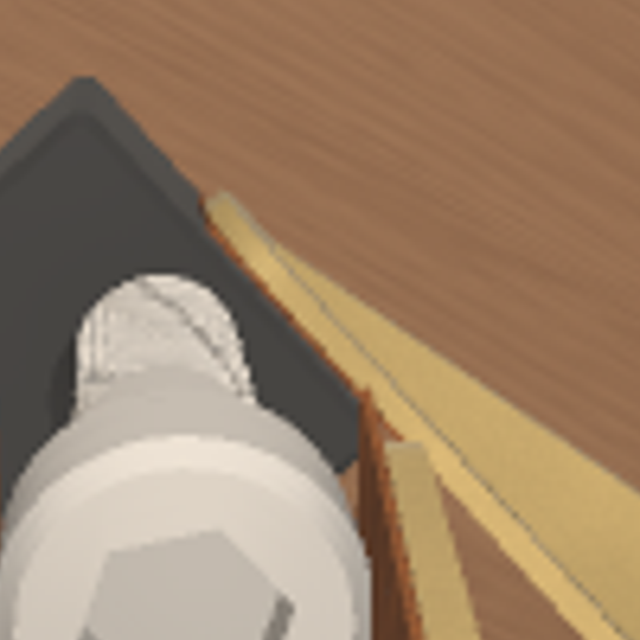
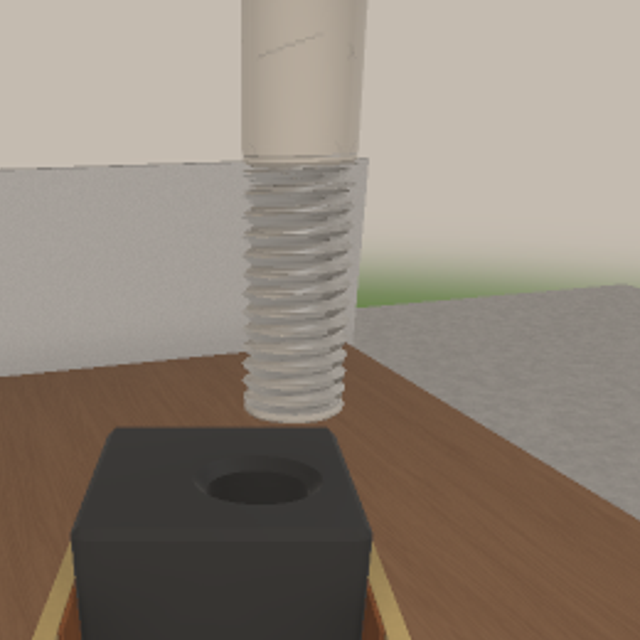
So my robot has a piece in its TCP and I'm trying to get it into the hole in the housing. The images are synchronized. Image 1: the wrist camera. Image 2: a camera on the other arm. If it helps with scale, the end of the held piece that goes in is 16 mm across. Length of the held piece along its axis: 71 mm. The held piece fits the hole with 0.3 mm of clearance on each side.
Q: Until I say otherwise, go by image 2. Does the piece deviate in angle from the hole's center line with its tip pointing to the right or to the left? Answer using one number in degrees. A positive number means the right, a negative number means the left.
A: 1.2
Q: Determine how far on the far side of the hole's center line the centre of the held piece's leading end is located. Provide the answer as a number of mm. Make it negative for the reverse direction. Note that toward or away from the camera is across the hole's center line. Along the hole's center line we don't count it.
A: 5.3
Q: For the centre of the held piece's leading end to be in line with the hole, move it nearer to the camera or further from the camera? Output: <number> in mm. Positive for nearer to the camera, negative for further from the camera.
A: 5.3
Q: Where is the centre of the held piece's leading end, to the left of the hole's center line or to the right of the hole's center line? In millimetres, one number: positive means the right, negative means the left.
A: 5.1
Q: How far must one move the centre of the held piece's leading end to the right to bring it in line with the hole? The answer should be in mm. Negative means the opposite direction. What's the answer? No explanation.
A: -5.1
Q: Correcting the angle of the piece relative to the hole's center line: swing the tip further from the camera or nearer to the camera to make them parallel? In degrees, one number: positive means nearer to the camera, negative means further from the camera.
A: 1.4
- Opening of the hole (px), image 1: [149, 403]
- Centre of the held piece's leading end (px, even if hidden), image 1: [158, 353]
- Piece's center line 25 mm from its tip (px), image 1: [165, 426]
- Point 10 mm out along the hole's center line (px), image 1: [151, 427]
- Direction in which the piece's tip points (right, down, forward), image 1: [-0.04, -0.35, 0.94]
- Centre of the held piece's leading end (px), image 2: [293, 408]
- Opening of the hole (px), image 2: [258, 478]
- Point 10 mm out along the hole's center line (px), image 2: [259, 416]
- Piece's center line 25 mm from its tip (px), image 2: [297, 234]
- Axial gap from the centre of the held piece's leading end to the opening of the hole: 9.8 mm
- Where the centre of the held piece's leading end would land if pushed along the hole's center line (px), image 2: [290, 467]
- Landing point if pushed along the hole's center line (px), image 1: [156, 332]
